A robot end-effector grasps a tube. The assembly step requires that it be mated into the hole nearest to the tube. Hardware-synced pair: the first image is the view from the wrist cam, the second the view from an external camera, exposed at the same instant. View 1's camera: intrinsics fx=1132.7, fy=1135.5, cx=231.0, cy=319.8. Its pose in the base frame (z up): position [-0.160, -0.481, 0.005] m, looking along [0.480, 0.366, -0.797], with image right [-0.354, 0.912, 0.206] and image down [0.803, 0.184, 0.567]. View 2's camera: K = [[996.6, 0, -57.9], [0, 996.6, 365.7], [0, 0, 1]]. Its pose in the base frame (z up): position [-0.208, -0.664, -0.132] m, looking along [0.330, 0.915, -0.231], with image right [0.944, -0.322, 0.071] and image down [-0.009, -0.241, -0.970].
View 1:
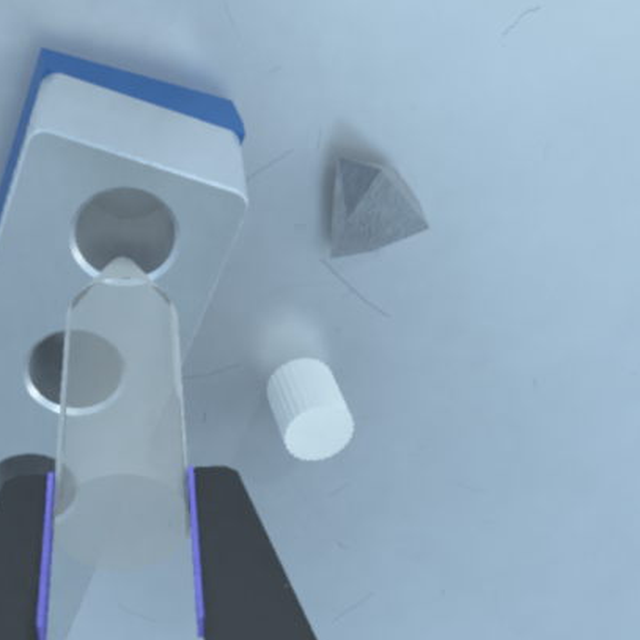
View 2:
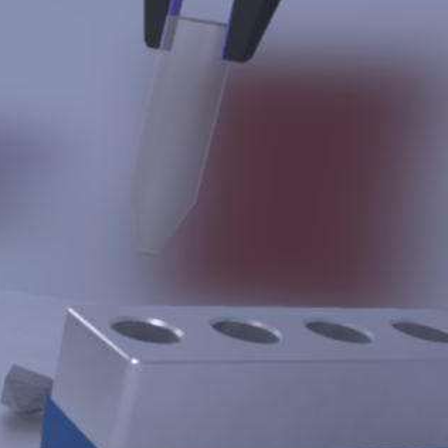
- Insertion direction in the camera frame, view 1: [-0.05, -0.53, 0.85]
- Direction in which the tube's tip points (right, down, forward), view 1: [-0.08, -0.59, 0.80]
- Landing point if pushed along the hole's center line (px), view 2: [131, 331]
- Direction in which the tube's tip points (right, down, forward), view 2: [-0.17, 0.93, 0.32]
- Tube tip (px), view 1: [122, 268]
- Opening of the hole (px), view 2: [146, 329]
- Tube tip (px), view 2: [147, 254]
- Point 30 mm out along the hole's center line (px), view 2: [168, 226]
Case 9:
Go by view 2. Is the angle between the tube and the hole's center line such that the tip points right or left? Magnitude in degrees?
1° left
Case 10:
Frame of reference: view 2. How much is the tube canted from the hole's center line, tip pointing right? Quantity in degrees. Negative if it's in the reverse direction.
-1
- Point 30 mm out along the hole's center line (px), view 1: [120, 320]
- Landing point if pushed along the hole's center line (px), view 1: [125, 209]
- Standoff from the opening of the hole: 0.0226 m
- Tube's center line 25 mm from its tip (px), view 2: [169, 162]
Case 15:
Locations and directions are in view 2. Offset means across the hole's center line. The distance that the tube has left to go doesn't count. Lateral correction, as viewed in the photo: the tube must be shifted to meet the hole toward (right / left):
Right
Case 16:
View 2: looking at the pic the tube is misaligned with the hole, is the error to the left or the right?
to the left
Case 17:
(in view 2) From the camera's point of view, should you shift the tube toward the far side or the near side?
The far side
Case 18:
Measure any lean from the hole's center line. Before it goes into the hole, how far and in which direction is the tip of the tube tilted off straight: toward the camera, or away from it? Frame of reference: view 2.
4° toward the camera
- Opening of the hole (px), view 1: [125, 237]
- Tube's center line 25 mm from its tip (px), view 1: [122, 356]
